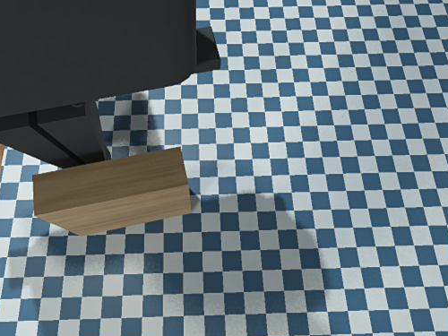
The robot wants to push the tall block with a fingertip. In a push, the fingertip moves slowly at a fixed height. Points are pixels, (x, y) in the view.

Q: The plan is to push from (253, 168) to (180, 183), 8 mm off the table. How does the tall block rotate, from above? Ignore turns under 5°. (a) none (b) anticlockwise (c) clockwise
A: a
